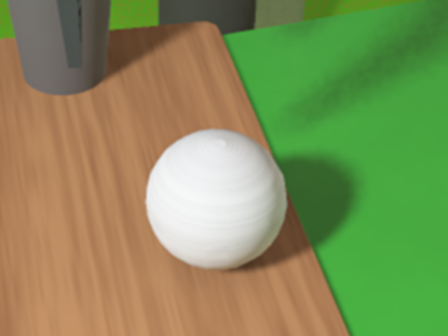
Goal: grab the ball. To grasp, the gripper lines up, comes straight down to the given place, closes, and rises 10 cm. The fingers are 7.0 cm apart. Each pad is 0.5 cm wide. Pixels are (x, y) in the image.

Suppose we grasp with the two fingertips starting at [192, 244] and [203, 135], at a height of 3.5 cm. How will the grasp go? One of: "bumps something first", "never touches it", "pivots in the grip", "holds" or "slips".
holds
